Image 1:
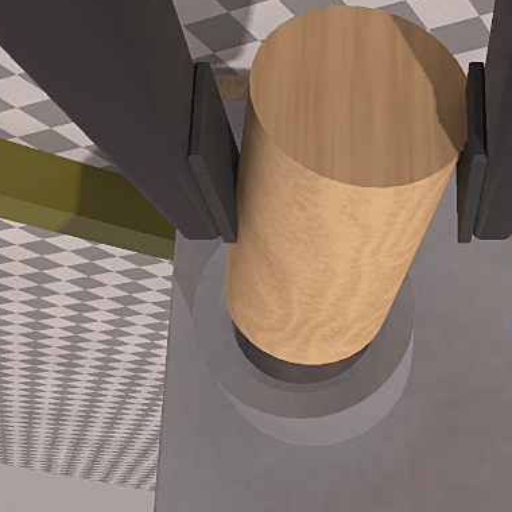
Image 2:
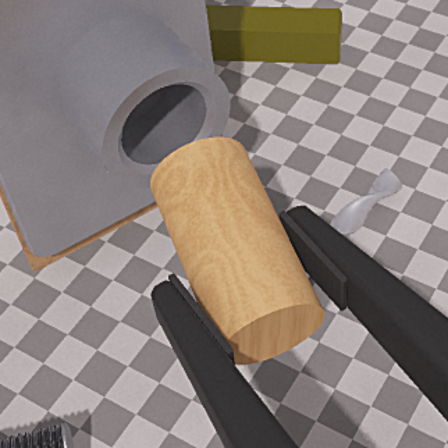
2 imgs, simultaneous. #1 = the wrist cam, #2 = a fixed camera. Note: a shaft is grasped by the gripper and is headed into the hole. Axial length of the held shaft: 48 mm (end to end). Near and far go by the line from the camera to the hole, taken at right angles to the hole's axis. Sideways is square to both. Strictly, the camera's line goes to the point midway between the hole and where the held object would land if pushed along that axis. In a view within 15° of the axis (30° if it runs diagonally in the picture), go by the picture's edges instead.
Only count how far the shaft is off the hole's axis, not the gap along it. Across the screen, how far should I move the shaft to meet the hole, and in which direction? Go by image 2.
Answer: 1.2 mm to the right
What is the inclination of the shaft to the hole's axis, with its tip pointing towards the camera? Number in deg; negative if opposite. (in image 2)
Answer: 4
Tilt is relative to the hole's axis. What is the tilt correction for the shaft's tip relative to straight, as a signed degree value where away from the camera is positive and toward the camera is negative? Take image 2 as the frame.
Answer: +4°
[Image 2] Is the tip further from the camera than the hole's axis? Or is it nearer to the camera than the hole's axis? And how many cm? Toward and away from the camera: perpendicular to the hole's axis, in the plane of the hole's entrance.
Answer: Nearer, 0.38 cm
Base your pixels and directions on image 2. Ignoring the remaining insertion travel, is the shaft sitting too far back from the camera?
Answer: No.
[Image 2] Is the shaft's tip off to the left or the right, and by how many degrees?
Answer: The right, 14°
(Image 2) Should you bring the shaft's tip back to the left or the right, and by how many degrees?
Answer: The left, 14°
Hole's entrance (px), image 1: [304, 308]
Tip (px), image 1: [308, 287]
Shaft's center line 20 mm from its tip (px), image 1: [327, 221]
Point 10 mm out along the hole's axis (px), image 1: [298, 290]
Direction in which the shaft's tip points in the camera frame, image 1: [-0.21, 0.47, 0.86]
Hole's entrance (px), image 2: [168, 129]
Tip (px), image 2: [199, 171]
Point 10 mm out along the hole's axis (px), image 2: [187, 151]
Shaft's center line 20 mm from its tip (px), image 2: [227, 235]
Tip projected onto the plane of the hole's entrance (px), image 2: [158, 125]
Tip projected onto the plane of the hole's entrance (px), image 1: [317, 325]
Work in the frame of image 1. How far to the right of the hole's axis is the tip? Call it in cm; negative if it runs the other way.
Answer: 0.15
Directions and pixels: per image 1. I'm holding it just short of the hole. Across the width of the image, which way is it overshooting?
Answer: To the right.
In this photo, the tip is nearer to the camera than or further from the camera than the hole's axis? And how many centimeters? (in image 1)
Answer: Nearer, 0.36 cm
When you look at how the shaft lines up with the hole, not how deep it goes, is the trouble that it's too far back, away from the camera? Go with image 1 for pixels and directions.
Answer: No
